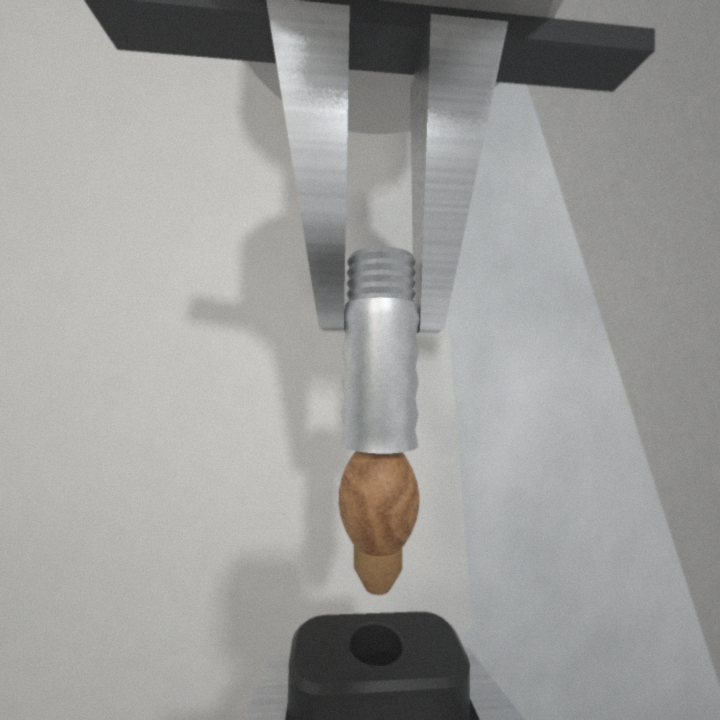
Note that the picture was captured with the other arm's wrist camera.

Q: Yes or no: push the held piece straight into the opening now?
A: Yes. It's lined up and straight, so slide it straight in.
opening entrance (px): (376, 641)
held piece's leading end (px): (377, 586)
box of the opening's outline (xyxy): [350, 622, 402, 664]
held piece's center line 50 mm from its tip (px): (380, 349)
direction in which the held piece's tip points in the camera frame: [-0.01, 1.00, -0.03]
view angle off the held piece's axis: 57.9°
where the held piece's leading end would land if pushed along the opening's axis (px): (376, 642)
